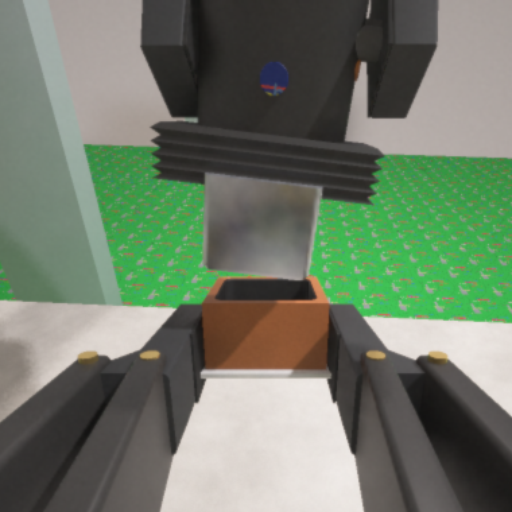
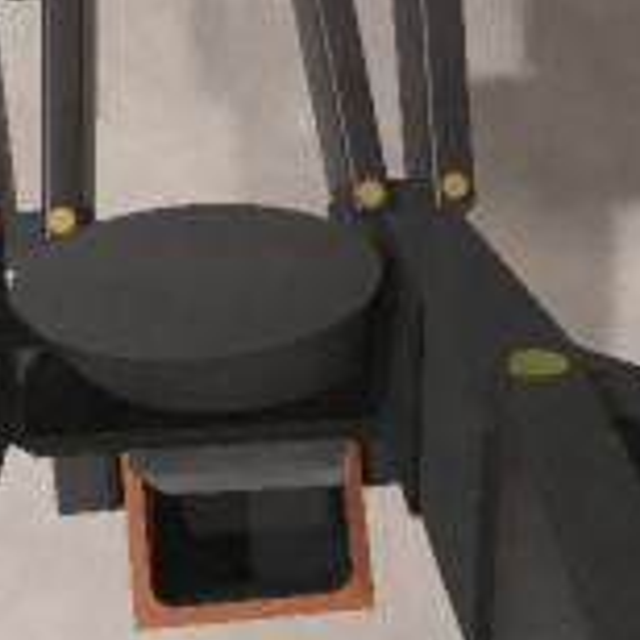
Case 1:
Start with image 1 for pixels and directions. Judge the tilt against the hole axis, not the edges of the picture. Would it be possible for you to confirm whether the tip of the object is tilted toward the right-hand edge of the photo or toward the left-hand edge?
It is tilted toward the left-hand edge.
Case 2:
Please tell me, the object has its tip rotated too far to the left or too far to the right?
Too far to the left.
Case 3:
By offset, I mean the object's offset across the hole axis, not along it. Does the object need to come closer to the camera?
No.
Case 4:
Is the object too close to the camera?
Yes.
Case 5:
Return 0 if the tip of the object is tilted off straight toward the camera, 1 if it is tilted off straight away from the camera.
1
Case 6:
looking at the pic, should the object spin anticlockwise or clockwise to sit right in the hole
anticlockwise
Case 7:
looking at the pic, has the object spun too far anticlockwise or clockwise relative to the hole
clockwise
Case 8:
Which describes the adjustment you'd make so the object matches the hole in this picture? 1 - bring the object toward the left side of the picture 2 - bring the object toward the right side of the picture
2
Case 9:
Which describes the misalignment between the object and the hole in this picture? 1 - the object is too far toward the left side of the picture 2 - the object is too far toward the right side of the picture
1
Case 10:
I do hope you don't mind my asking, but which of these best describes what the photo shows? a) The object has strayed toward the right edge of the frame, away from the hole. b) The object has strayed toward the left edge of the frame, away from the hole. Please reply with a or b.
b
